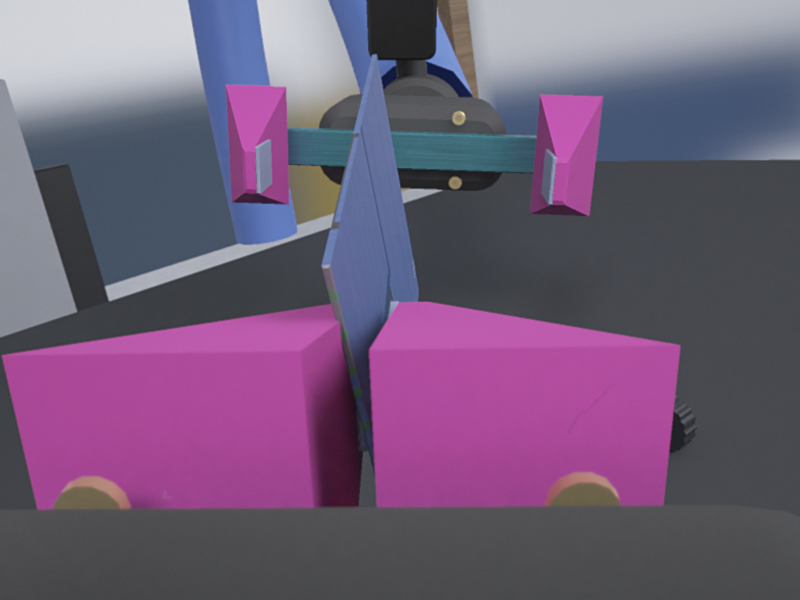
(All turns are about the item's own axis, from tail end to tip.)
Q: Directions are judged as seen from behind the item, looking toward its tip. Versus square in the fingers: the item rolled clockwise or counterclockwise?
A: counterclockwise
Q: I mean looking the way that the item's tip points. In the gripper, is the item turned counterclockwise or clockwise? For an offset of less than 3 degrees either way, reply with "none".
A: counterclockwise
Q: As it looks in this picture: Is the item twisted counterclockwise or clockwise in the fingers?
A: counterclockwise
